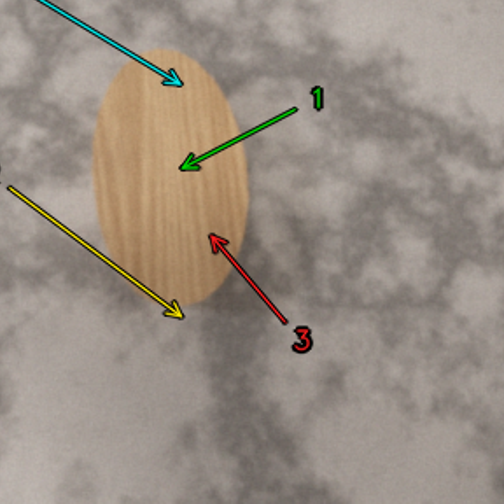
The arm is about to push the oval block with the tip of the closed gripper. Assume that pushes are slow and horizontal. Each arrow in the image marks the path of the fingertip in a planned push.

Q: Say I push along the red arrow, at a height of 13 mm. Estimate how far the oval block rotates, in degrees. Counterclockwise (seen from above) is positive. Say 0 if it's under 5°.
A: 0
